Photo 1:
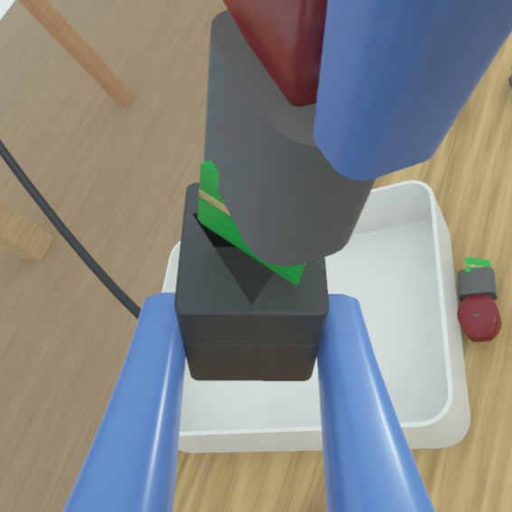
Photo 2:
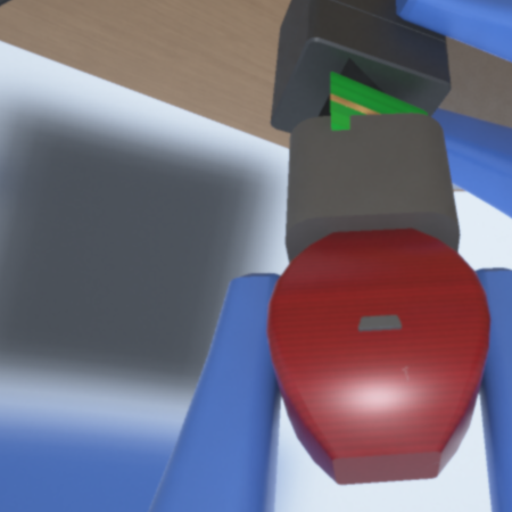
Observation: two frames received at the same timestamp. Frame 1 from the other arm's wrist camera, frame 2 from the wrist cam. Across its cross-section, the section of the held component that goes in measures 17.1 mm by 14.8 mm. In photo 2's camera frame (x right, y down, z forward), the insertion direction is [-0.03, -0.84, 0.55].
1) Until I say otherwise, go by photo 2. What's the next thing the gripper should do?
Swing the held component's rear end 2° to the left and 6° away from the viewer, pivoting on its tip. Turn it 25° clockwise, as seen from its rear end. Shift the held component 1 mm to the left and 2 mm away from the viewer. Then slide it straight in.
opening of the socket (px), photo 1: (252, 241)
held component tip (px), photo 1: (266, 232)
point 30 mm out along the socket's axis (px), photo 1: (253, 62)
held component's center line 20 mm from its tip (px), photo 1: (290, 123)
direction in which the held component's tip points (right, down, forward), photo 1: [-0.13, 0.57, 0.81]
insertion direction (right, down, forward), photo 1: [-0.02, 0.57, 0.82]
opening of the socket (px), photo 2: (358, 108)
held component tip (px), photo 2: (365, 112)
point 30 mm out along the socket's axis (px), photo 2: (357, 267)
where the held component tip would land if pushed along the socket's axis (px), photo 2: (365, 100)
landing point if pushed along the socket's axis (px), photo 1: (265, 243)
